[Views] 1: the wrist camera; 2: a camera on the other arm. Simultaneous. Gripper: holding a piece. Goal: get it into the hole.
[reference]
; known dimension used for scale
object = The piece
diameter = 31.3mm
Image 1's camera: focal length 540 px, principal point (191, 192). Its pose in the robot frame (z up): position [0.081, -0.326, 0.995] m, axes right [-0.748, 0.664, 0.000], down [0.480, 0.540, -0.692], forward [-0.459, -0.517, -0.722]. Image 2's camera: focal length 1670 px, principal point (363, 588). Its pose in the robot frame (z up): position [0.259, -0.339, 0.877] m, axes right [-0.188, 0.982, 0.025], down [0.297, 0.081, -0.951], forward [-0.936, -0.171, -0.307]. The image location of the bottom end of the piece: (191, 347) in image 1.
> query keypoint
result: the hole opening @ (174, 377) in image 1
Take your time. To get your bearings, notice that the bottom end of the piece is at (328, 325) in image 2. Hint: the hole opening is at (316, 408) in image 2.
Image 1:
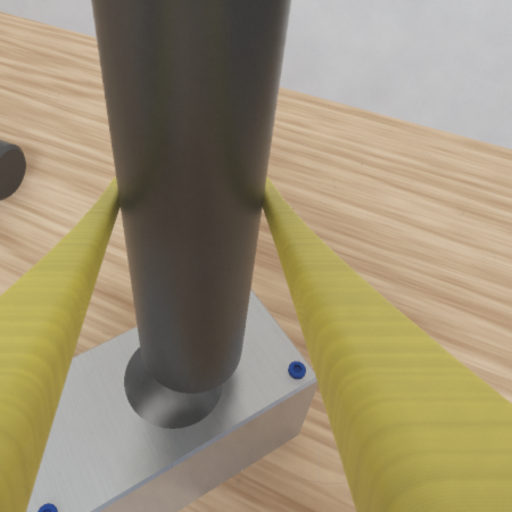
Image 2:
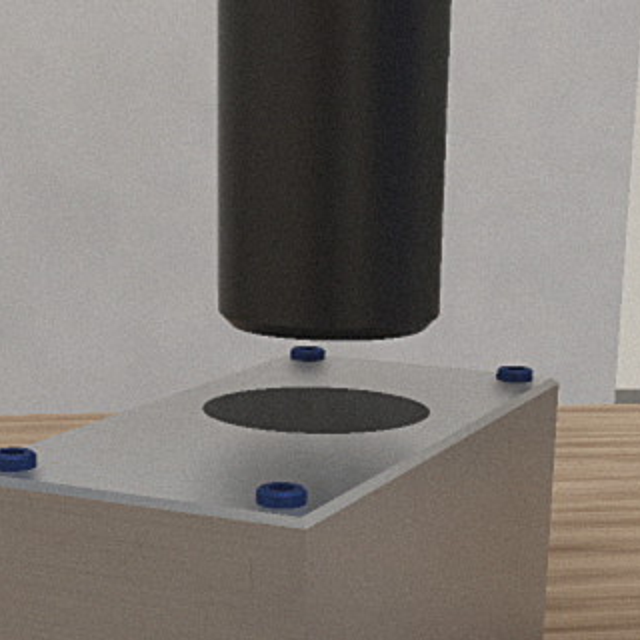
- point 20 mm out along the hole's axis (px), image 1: (172, 347)
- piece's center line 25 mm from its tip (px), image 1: (191, 303)
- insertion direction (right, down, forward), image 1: [0.00, 0.69, 0.72]
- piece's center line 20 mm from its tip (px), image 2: (331, 180)
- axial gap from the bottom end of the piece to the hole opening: 10.5 mm
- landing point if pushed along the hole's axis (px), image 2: (327, 398)
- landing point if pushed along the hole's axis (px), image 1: (191, 363)
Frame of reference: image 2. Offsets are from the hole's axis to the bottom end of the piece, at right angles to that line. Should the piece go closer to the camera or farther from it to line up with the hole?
Closer
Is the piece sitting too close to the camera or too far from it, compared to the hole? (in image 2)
Too far
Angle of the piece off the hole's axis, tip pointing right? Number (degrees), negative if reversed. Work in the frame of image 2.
0.0
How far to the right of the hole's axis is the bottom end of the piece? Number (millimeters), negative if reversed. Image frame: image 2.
+1.5
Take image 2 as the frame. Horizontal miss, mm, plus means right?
1.5 mm
